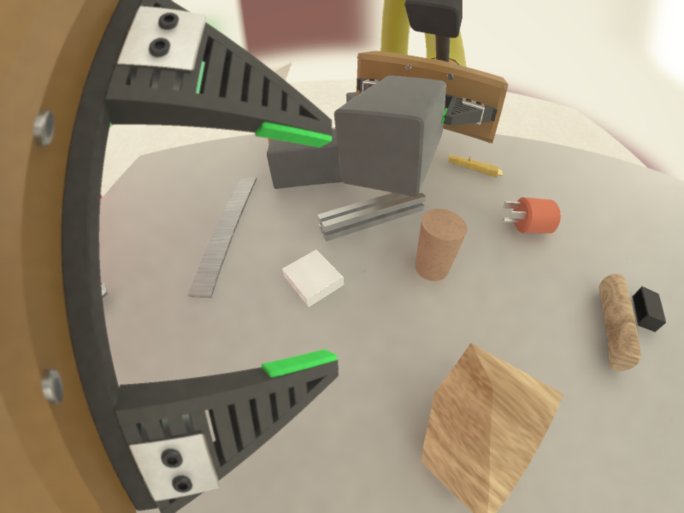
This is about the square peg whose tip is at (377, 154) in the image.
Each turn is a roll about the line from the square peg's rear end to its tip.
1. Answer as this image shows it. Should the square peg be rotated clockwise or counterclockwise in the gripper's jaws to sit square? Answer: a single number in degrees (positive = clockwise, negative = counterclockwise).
6
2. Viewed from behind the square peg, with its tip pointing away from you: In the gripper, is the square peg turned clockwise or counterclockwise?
Clockwise
